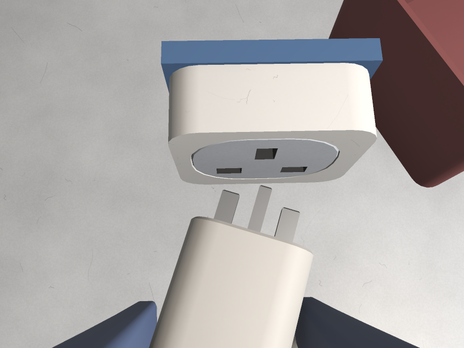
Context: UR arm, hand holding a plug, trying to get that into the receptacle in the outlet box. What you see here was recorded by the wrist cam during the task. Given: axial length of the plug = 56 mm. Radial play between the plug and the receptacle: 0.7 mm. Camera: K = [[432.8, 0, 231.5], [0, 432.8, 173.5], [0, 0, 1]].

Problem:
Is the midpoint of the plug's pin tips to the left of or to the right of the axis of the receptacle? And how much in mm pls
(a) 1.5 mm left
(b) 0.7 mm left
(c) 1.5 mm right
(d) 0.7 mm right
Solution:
b
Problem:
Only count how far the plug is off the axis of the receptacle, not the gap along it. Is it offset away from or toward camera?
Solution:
Away
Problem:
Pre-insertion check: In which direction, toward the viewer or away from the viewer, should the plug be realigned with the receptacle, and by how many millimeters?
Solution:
Toward the viewer, 9.4 mm
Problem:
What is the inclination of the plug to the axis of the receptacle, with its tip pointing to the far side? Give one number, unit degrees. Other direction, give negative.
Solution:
2
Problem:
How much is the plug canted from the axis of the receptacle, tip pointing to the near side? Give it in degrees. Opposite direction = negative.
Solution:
-2
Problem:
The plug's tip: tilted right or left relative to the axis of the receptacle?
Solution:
Right
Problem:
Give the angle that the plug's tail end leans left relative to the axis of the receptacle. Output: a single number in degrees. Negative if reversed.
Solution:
18
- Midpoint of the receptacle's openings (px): (263, 161)
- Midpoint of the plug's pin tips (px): (263, 194)
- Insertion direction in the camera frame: [-0.02, -0.96, 0.28]
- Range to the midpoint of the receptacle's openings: 13.9 cm
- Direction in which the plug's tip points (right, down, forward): [0.28, -0.92, 0.28]
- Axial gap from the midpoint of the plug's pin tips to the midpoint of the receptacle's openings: 8.7 mm
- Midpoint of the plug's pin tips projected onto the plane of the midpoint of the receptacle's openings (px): (262, 170)
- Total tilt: 18°
